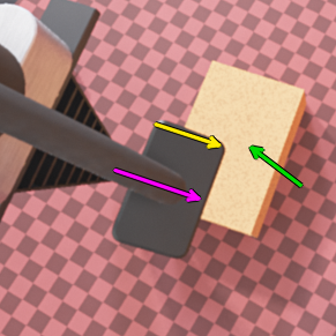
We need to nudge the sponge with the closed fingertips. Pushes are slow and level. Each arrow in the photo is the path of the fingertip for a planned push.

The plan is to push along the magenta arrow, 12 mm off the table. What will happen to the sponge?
It slides, and turns counterclockwise by about 20° (seen from above).
